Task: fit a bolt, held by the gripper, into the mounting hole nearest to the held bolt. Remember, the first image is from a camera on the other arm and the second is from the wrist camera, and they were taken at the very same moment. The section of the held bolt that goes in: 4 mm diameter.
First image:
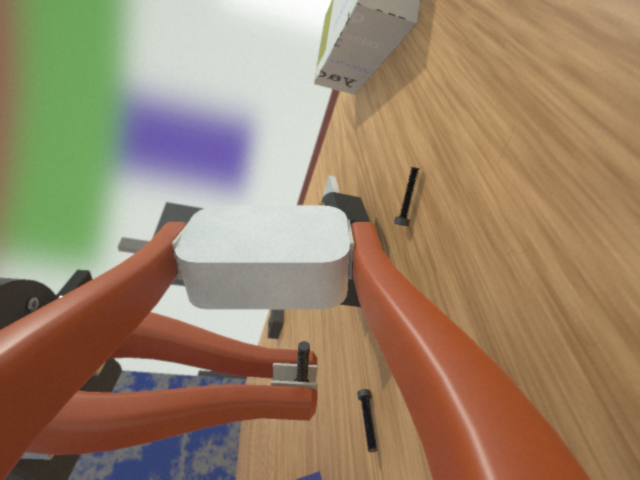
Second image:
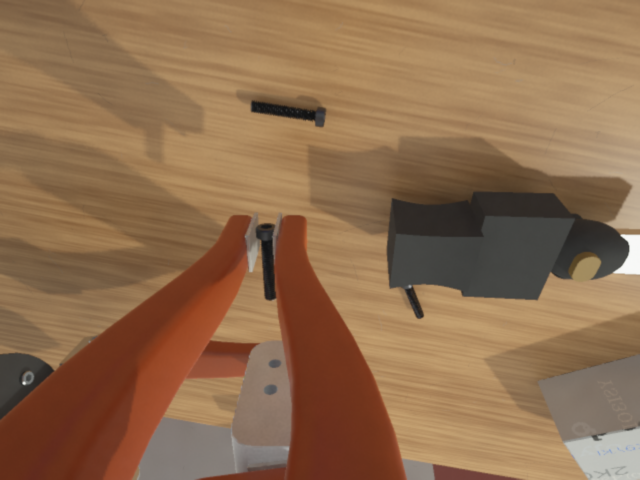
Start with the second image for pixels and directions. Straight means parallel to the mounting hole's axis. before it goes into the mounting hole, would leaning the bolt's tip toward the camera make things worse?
no
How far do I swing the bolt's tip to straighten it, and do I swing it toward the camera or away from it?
4°, toward the camera
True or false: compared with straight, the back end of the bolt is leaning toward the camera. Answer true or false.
true
